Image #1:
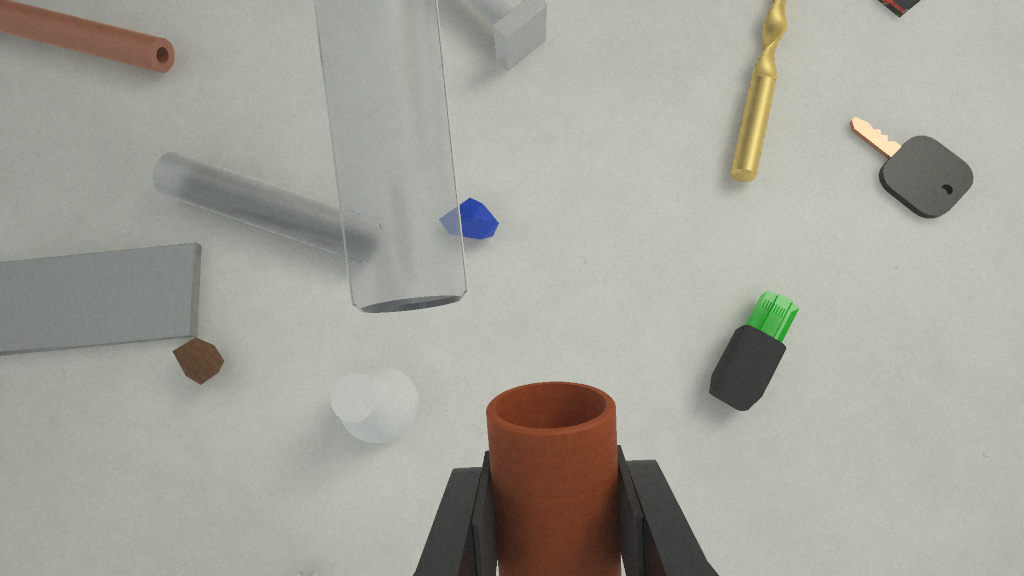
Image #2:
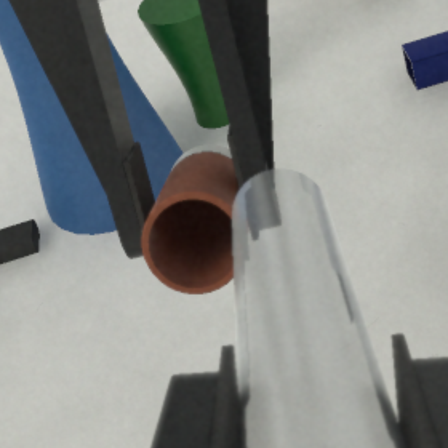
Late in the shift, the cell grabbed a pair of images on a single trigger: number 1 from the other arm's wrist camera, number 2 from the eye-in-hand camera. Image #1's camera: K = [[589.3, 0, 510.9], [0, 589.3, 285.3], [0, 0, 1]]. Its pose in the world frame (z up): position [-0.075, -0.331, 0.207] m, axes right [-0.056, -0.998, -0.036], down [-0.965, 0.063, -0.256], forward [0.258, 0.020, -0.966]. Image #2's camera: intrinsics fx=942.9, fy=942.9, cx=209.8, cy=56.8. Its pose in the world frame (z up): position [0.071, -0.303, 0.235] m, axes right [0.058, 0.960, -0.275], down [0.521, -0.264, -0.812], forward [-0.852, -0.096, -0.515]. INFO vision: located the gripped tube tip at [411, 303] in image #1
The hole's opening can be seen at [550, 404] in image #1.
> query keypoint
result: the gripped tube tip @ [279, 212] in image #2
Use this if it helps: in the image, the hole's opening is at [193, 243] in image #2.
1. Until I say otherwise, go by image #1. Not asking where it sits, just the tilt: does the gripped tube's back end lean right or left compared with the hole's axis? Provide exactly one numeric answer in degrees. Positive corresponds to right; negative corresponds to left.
-1
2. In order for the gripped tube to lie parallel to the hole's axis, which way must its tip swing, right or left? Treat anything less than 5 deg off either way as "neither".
neither
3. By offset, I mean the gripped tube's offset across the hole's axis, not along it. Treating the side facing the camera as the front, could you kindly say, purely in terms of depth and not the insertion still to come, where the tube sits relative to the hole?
In front of it
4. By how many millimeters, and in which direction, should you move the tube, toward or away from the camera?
6 mm away from the camera
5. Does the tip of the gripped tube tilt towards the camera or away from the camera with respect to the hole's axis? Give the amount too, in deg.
5 deg towards
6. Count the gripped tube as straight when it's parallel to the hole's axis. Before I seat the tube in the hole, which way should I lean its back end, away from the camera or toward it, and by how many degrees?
Toward the camera, by 5 degrees.
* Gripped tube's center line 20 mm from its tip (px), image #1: [395, 164]
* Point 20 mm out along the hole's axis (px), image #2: [184, 278]
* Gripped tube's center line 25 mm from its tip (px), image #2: [289, 271]
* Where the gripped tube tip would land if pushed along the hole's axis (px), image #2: [279, 185]
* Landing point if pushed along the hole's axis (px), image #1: [424, 429]
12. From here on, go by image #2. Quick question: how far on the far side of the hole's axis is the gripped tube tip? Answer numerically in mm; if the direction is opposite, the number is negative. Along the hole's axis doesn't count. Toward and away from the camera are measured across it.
-14
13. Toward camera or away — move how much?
14 mm away from the camera.
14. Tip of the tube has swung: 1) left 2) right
1
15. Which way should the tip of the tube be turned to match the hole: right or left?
Right
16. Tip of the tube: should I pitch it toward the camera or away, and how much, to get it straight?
Away, 4°
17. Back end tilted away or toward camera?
away
